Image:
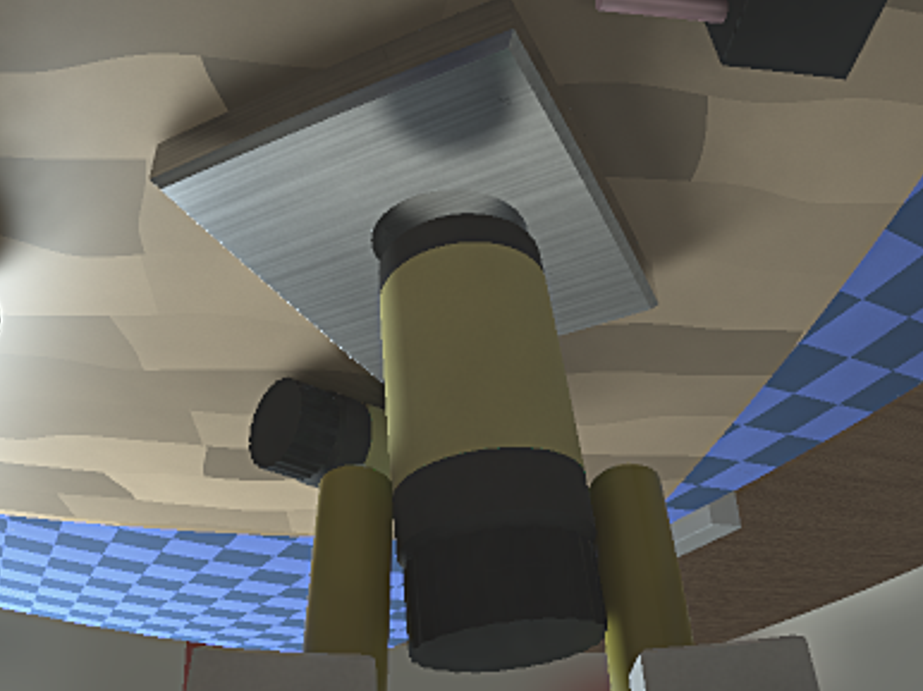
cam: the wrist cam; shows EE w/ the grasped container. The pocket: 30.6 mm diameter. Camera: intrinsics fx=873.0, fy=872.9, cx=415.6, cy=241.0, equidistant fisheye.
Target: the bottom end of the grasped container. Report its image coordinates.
(458, 260)
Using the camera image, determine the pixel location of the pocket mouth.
(449, 241)
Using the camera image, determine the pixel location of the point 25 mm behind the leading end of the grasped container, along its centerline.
(475, 387)
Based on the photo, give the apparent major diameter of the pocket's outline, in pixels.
157
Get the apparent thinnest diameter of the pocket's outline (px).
95
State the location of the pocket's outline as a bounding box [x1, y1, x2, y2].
[371, 189, 528, 285]
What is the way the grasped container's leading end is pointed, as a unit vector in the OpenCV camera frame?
[-0.07, -0.75, 0.66]
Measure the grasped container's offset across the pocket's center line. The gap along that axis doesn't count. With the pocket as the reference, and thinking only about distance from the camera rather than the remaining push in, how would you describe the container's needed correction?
Further from the camera
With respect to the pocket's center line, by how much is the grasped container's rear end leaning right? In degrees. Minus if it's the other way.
3
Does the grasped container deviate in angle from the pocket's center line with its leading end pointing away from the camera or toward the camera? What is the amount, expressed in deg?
4° away
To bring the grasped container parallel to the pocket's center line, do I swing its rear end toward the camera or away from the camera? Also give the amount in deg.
4° away
